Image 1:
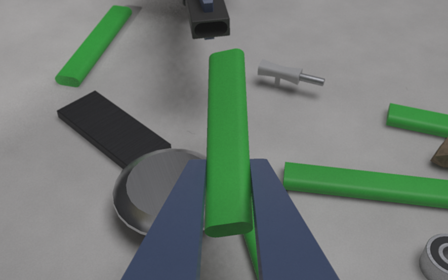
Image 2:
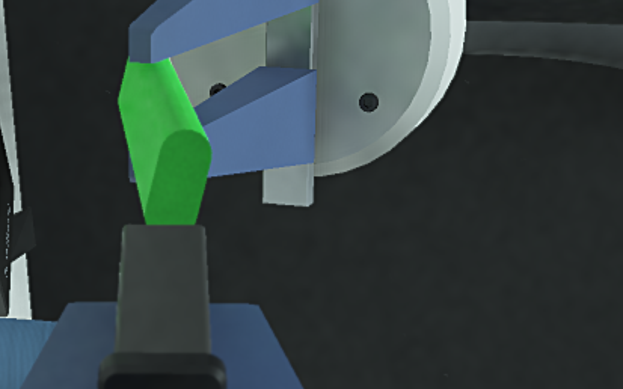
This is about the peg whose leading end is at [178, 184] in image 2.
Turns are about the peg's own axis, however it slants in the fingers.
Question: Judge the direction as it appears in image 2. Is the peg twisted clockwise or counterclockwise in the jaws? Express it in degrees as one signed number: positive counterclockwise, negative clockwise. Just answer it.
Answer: -14

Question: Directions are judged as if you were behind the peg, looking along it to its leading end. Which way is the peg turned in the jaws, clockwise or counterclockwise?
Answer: counterclockwise
